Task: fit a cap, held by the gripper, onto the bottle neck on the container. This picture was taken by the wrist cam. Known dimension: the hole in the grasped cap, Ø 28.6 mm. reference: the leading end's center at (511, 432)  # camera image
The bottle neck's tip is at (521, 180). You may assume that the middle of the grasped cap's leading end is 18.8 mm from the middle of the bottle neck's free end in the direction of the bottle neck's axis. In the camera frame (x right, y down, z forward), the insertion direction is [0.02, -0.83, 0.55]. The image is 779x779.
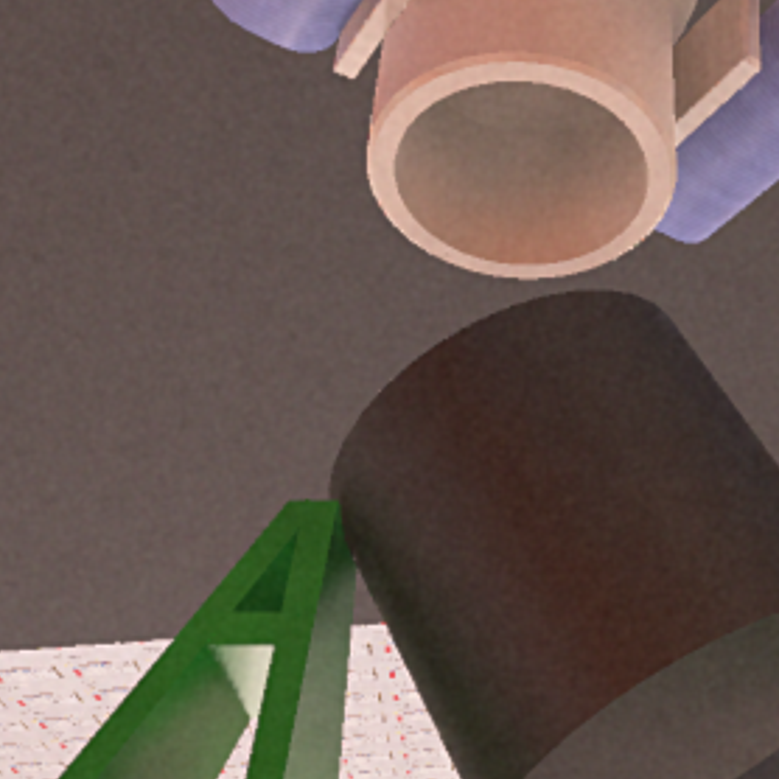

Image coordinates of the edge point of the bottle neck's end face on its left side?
(372, 171)
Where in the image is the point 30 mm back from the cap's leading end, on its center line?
(690, 727)
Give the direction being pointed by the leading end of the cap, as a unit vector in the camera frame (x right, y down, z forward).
[-0.46, -0.73, 0.50]
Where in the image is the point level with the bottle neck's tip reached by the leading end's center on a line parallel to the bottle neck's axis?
(520, 266)
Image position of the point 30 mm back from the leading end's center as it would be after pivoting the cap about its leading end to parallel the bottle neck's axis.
(493, 774)
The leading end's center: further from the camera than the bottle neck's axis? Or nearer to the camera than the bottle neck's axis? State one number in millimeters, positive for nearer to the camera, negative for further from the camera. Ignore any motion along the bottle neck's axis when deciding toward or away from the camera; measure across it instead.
-11.2
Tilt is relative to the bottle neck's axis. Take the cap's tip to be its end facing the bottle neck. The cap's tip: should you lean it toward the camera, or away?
toward
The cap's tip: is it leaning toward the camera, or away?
away
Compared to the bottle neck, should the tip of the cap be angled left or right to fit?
Right.
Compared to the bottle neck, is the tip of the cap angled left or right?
Left.
